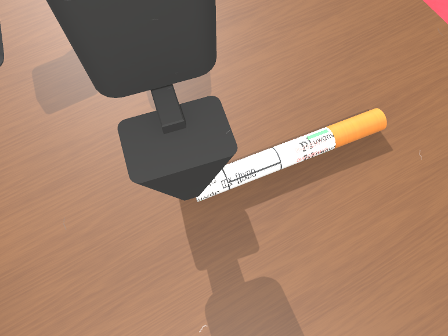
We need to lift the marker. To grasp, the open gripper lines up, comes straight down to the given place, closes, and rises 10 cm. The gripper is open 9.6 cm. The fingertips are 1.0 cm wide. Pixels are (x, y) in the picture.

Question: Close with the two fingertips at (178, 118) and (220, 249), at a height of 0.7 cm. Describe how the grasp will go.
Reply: It's held firmly, and lifts cleanly.
